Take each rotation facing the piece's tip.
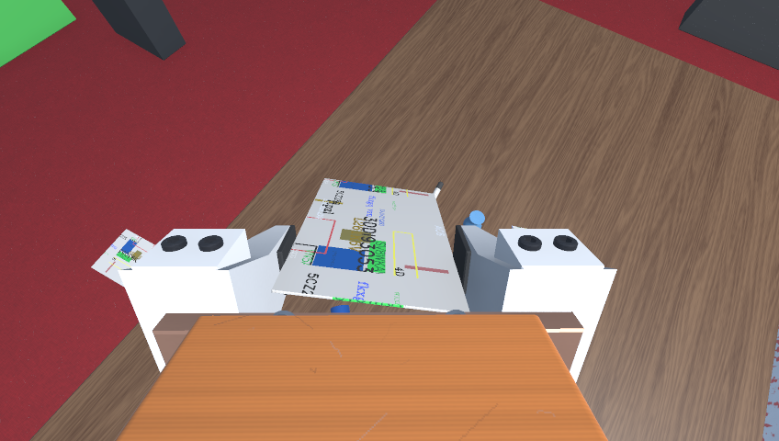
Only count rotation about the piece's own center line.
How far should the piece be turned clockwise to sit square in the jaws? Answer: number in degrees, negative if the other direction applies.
8.3
